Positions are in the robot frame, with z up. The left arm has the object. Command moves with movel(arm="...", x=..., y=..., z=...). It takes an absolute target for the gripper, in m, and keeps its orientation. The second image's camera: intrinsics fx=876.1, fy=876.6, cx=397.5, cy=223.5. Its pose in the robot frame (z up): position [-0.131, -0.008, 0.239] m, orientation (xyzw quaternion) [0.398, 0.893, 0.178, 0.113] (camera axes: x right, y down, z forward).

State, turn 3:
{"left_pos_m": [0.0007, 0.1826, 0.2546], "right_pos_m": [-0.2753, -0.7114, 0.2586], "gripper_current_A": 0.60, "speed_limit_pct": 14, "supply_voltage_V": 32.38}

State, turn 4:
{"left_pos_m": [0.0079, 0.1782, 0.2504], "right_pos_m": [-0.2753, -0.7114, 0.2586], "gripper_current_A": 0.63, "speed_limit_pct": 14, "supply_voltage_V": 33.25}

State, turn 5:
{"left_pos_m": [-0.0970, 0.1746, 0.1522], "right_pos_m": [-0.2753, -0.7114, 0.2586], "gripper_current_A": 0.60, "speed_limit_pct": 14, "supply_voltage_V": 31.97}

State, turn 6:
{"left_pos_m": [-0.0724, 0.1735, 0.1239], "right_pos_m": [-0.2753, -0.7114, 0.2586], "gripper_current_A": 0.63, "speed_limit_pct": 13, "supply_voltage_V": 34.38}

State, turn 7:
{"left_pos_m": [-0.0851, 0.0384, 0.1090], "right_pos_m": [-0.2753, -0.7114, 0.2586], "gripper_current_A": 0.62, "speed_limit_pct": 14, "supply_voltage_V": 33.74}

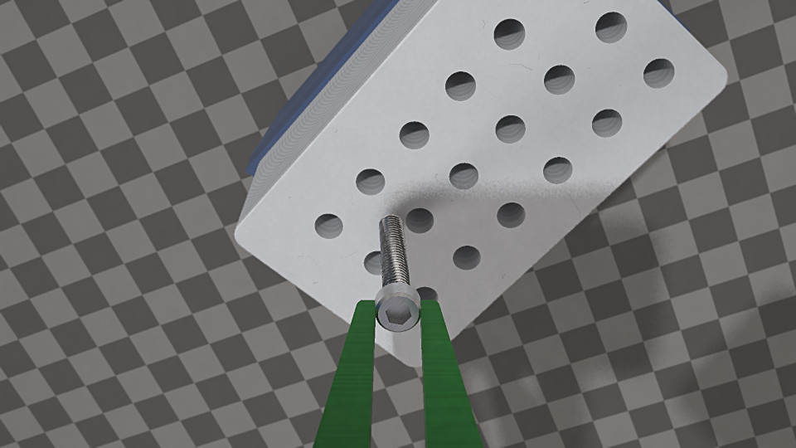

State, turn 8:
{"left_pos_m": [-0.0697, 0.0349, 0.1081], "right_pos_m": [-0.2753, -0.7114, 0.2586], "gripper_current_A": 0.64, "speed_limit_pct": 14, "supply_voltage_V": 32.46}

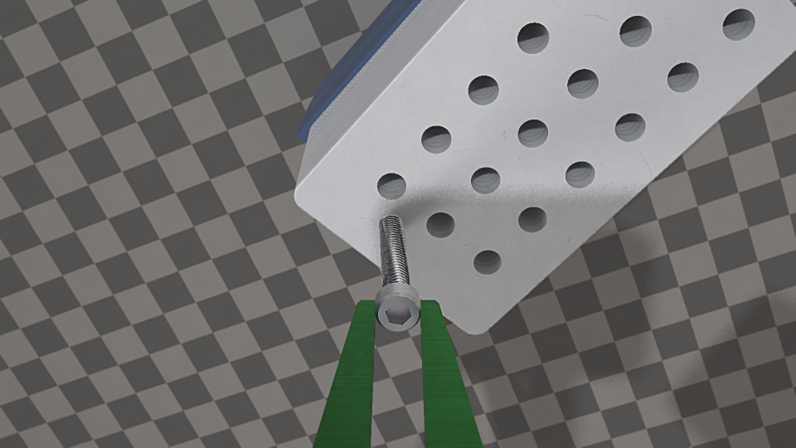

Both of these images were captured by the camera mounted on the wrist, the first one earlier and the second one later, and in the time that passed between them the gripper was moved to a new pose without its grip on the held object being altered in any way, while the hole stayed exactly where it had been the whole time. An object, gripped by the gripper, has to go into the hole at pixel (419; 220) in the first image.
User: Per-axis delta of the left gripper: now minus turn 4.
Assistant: [-0.0776, -0.1433, -0.1423]
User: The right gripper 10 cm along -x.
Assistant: movel(arm="right", x=-0.3753, y=-0.7114, z=0.2586)
